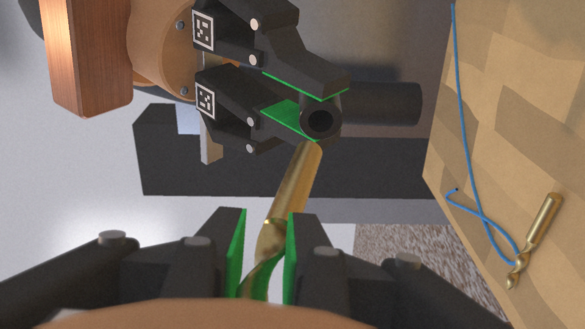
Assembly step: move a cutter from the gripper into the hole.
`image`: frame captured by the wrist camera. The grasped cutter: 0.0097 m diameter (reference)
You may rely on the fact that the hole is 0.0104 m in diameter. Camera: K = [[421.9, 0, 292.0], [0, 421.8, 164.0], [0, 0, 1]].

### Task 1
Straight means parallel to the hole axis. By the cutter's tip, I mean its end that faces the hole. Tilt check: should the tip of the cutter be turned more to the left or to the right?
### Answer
left
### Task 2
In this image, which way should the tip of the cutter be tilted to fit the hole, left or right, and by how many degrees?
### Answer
Left, 12 degrees
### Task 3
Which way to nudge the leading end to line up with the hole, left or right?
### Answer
Right
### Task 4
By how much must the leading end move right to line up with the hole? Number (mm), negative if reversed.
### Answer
4.8
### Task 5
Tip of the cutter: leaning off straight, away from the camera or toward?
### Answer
Away
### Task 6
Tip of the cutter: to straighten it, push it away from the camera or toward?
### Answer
Toward
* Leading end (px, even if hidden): x=309, y=150
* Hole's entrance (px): x=320, y=121
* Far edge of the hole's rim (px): x=321, y=132
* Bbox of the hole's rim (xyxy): [308, 109, 333, 132]
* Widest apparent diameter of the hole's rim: 26 px
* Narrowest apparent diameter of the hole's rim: 22 px
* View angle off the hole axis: 30 degrees
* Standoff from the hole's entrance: 22.4 mm
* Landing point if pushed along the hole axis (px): x=308, y=120
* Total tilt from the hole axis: 12 degrees
